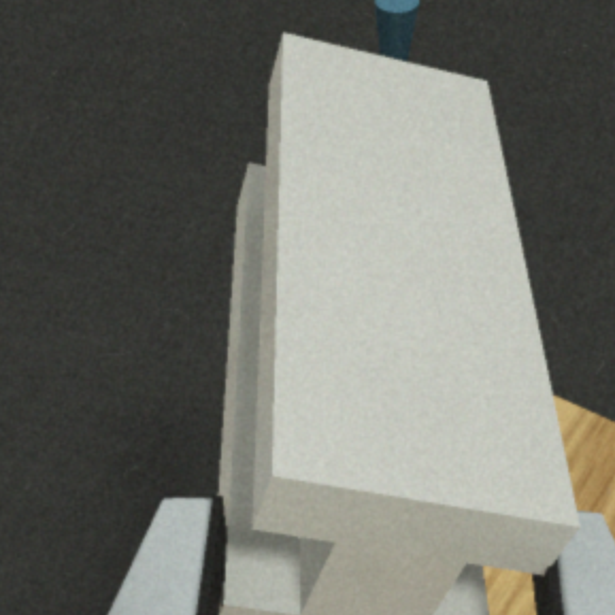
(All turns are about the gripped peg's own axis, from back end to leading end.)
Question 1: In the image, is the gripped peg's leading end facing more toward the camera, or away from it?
Away
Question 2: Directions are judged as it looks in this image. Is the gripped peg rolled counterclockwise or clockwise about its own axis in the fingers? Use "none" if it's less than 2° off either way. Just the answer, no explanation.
Clockwise
